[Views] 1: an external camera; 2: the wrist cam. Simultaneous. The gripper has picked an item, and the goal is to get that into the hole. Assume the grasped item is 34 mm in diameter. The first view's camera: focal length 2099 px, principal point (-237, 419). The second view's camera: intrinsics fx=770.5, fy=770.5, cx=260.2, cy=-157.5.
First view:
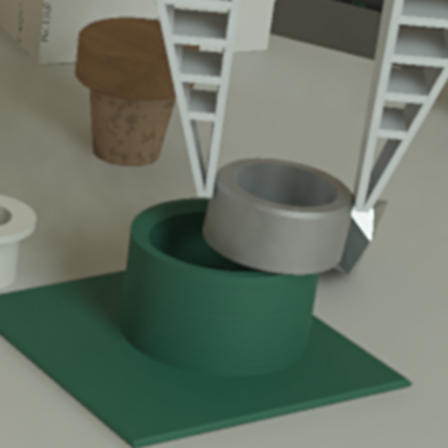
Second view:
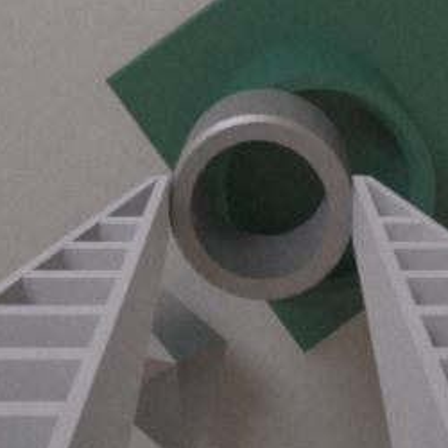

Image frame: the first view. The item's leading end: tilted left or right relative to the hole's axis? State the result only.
Left

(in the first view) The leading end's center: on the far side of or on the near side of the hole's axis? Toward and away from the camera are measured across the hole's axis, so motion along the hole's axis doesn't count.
Near side

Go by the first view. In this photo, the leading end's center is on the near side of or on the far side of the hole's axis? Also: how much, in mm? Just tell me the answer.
3.8 mm to the near side

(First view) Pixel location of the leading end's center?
(271, 242)

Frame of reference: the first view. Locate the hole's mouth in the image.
(226, 235)

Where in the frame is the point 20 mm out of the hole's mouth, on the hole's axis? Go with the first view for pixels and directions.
(237, 161)

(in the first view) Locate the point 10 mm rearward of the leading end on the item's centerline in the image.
(280, 205)

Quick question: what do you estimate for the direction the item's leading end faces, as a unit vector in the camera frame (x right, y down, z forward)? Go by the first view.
[-0.09, 0.86, 0.51]

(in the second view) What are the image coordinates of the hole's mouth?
(318, 191)

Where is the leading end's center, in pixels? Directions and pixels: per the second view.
(265, 173)

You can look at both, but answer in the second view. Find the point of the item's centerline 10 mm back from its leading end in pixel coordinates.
(261, 195)

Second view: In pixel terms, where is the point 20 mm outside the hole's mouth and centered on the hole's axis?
(327, 242)

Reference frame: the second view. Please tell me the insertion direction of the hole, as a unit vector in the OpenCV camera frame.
[0.00, 0.00, 1.00]

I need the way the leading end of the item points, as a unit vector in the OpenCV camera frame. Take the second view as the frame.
[0.07, 0.00, 1.00]

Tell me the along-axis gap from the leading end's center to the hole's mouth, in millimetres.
1.4

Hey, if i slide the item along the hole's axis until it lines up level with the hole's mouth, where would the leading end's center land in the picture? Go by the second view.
(265, 170)

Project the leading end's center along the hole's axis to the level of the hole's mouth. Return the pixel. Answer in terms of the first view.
(271, 247)
